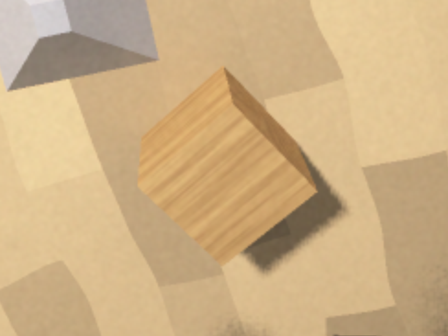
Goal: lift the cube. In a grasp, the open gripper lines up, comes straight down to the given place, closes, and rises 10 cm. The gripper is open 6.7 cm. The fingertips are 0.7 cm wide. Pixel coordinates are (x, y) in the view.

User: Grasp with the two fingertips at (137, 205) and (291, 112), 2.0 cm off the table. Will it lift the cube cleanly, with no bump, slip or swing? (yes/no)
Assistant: yes
